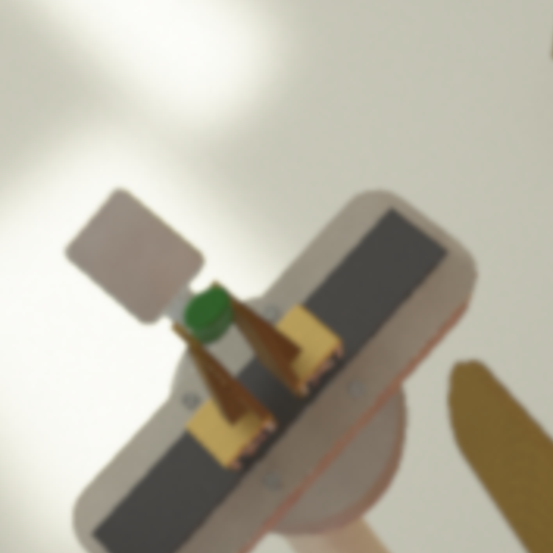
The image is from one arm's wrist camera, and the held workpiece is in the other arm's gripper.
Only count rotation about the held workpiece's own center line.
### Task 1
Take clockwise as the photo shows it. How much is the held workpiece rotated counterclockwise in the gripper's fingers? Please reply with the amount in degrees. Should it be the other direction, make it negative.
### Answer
-6
